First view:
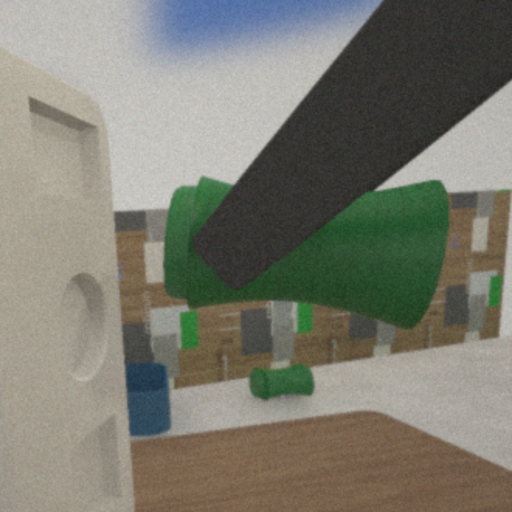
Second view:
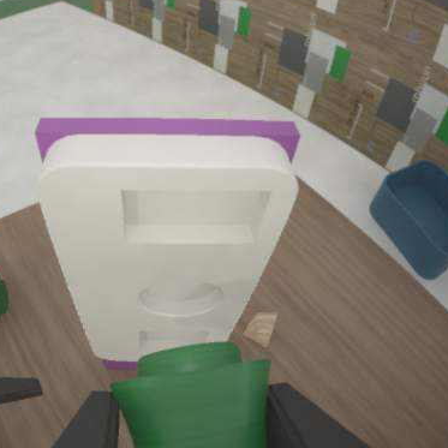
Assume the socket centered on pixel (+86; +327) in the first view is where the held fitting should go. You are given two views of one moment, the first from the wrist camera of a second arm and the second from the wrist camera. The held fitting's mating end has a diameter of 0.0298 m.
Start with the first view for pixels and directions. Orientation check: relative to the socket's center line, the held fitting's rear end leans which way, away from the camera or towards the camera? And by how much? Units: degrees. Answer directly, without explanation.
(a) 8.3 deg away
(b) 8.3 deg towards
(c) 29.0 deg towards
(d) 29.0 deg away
a
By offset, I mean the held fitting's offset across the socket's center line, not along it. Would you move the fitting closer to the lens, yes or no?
No
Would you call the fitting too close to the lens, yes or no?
Yes
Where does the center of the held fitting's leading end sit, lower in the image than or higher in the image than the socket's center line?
Higher
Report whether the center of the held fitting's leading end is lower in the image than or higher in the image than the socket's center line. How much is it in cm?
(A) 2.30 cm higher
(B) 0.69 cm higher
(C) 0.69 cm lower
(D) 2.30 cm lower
A
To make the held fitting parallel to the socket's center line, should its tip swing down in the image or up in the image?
Down
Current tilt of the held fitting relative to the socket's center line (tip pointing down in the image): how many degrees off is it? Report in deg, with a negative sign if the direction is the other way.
-6.8
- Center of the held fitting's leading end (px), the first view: (173, 243)
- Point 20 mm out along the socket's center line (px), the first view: (147, 327)
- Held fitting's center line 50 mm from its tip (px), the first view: (380, 254)
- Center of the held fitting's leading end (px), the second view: (187, 354)
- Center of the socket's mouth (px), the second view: (180, 300)
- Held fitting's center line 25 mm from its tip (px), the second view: (200, 436)
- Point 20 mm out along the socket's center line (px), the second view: (181, 349)
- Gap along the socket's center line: 2.92 cm
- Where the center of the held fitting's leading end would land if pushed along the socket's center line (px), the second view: (184, 269)
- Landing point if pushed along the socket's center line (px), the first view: (78, 250)
